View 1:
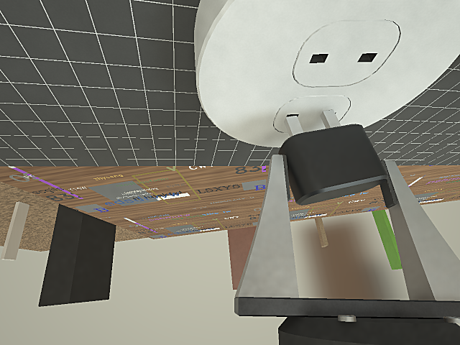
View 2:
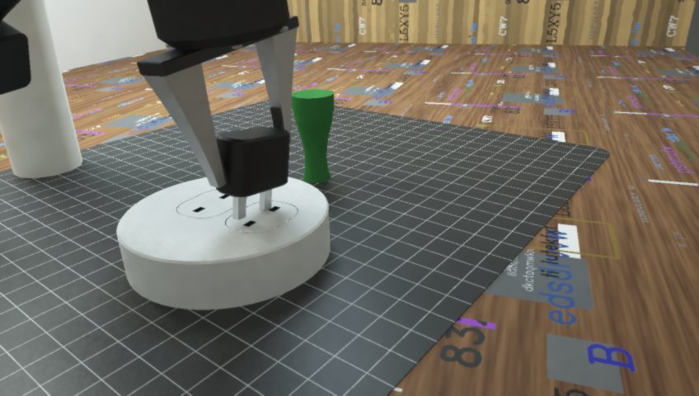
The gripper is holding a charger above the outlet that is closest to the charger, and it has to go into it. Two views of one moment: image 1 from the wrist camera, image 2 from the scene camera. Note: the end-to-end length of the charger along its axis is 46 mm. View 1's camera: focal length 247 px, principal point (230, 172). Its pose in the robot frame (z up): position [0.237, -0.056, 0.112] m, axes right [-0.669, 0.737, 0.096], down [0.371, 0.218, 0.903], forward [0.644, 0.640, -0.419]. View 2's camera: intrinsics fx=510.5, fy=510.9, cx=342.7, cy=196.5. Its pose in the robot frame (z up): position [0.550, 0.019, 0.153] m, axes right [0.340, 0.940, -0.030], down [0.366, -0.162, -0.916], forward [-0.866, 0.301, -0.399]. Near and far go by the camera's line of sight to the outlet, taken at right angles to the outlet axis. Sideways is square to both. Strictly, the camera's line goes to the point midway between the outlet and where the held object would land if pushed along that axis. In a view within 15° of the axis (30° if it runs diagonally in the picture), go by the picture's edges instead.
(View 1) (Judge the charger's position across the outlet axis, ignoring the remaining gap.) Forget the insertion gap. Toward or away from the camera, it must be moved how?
Away from the camera
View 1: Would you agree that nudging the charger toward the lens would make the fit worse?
Yes
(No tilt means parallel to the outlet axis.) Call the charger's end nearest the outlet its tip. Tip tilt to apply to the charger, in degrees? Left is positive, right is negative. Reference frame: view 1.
-6°
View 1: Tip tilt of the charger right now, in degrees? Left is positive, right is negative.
+6°
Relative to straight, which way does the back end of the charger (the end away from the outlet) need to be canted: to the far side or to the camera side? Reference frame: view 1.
Camera side
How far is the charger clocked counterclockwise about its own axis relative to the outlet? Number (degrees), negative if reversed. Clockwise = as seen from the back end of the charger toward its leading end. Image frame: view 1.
-1
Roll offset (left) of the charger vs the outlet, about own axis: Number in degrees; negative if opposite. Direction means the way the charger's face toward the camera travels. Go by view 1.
-1
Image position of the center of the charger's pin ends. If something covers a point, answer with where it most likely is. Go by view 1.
(308, 114)
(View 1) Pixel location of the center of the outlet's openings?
(310, 116)
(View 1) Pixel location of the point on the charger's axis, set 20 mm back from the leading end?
(321, 145)
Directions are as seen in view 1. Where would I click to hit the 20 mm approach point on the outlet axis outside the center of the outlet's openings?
(319, 145)
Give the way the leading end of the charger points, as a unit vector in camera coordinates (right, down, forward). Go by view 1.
[-0.24, -0.90, 0.37]
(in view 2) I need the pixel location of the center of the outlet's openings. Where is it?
(262, 216)
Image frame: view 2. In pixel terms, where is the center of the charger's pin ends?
(252, 213)
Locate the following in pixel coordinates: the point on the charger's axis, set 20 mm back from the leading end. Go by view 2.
(253, 179)
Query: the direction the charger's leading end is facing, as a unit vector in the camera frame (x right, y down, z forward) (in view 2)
[-0.08, 0.95, 0.30]
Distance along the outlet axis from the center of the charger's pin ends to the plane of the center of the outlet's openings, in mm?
2.2 mm
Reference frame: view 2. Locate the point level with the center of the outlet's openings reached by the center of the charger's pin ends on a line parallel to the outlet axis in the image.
(253, 216)
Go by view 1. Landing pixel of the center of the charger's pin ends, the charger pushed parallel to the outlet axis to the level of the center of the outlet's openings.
(307, 111)
